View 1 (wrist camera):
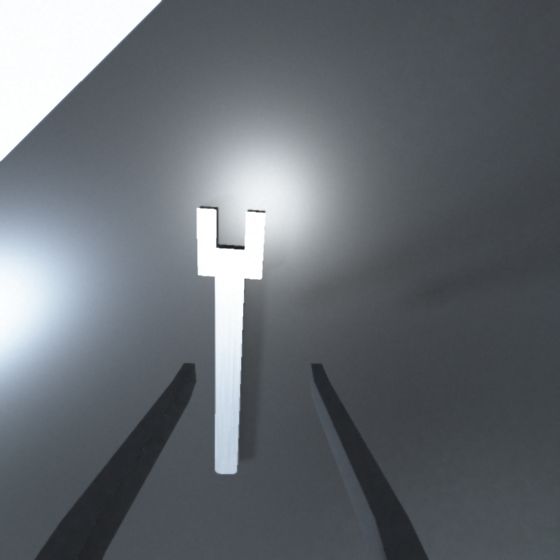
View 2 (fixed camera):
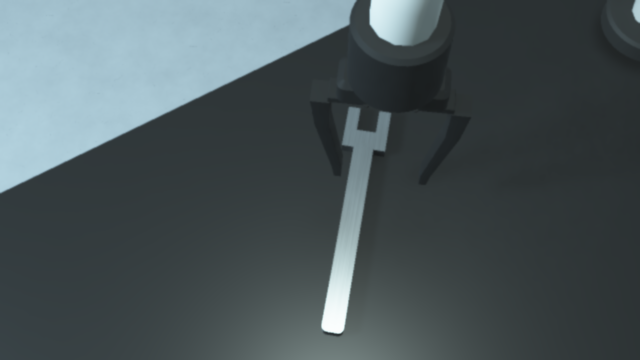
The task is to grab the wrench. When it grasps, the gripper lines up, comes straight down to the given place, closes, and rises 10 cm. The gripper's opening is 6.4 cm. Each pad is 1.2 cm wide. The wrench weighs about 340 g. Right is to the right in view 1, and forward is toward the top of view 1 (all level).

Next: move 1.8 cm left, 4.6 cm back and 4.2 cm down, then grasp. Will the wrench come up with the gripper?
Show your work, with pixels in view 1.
Open fingertips: (190, 389) and (278, 389)
Their height above the table: 0.6 cm
Way in: clear.
The fingers overlap it by 0.4 cm from their tips.
Width at the pads: 1.7 cm
Once gripped, the pads press on it head-on.
Weight: about 340 g
Center of mass: (229, 348), 3.4 cm horizontally from the middle of where it's gripped
The pads can hold that.
Answer: Yes.
